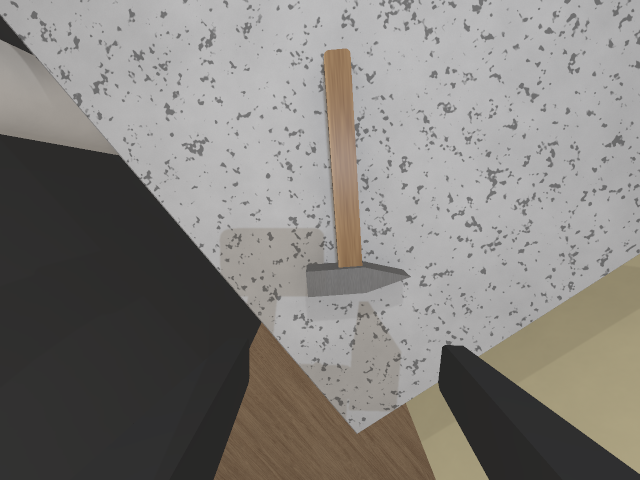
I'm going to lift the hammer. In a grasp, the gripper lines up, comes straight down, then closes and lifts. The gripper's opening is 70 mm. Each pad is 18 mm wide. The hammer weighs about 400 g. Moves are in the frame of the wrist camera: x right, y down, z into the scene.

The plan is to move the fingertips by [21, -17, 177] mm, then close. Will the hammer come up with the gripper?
No
